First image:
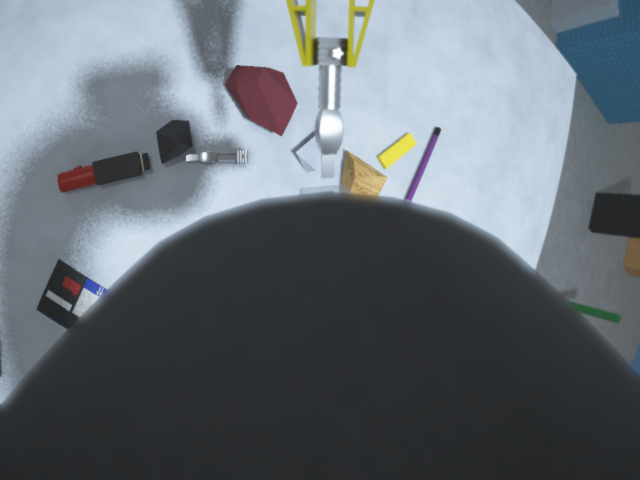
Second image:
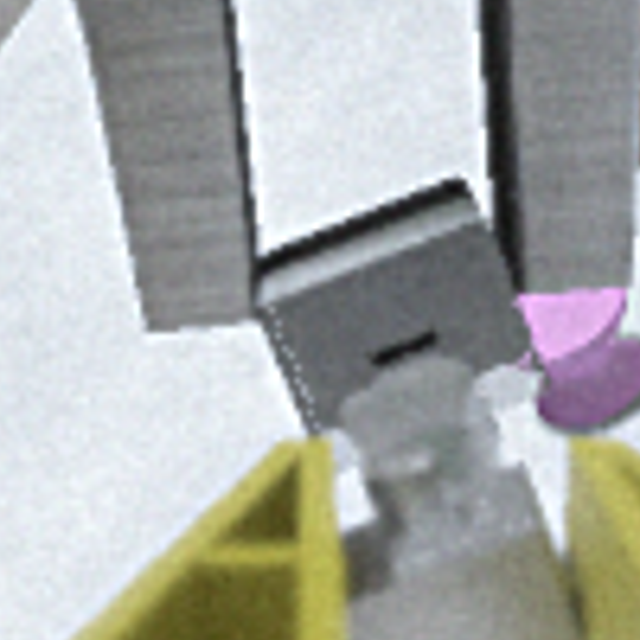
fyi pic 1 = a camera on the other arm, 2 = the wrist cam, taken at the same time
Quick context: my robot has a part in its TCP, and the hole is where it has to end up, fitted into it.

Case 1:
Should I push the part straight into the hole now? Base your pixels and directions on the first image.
Yes. It's lined up and straight, so guide it straight in.

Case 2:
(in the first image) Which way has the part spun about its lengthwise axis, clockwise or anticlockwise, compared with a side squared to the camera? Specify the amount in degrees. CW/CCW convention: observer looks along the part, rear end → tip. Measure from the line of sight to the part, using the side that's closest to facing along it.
Unclear from this view: probably between 1 deg anticlockwise and 36 deg anticlockwise. A closer look or another angle would help.

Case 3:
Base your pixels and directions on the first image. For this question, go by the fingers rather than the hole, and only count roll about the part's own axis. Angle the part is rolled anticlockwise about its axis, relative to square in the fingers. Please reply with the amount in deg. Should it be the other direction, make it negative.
22
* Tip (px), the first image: [327, 177]
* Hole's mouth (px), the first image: [327, 192]
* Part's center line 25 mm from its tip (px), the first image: [329, 113]
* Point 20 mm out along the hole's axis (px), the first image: [328, 142]
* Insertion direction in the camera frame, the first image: [-0.02, 0.88, 0.48]
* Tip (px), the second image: [408, 369]
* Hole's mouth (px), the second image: [405, 349]
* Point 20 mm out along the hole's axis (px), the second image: [419, 419]
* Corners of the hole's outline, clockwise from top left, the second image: [369, 355], [435, 329], [441, 343], [374, 369]
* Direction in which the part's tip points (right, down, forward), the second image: [0.01, -0.34, 0.94]
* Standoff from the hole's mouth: 6.1 mm
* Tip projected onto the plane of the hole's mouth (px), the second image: [404, 349]
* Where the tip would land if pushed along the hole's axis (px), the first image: [327, 192]

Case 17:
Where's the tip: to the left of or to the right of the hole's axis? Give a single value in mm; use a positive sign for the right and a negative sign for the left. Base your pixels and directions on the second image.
0.0
